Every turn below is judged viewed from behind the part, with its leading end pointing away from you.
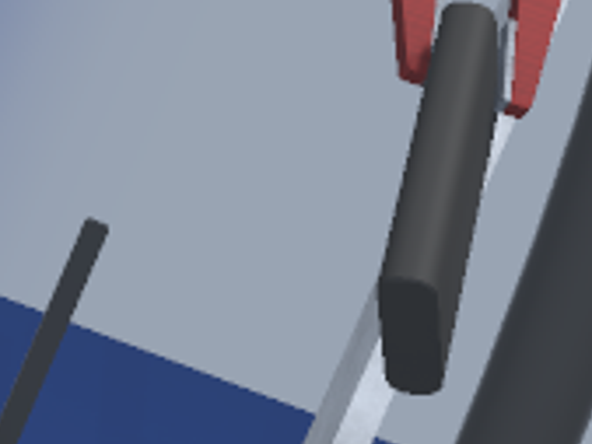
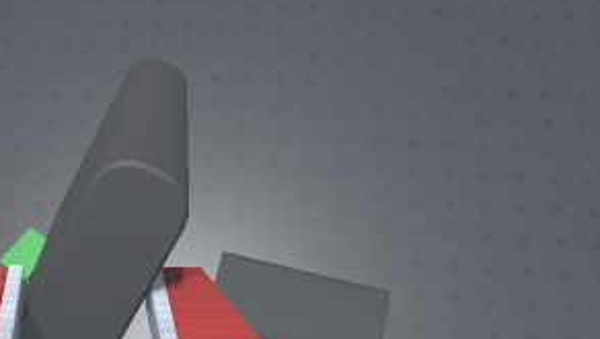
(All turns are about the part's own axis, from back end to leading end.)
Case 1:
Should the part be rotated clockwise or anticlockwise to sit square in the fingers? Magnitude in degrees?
Anticlockwise, 25.6 degrees

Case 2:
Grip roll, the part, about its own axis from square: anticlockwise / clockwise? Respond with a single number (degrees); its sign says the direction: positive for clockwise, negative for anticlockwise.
25.6
